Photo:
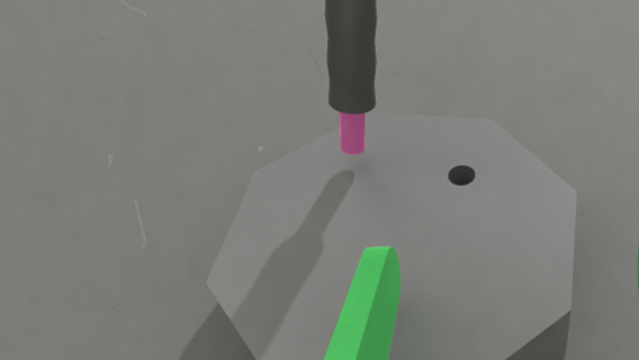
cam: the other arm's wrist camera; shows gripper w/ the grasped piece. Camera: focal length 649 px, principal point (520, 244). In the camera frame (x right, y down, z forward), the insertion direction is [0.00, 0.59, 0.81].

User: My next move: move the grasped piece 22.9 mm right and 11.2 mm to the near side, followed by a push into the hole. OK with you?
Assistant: Not yet. Tilt the grasped piece's top 12.1° left and 9.6° to the near side, pivoting on its tip. Then make that move, and guide it straight in.
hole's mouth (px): (461, 175)
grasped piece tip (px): (352, 148)
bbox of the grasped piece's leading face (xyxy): [340, 141, 365, 155]
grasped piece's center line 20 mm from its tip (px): (351, 68)
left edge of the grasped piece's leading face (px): (340, 148)
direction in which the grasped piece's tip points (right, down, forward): [-0.16, 0.74, 0.66]
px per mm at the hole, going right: 4.4
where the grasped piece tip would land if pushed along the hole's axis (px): (356, 159)
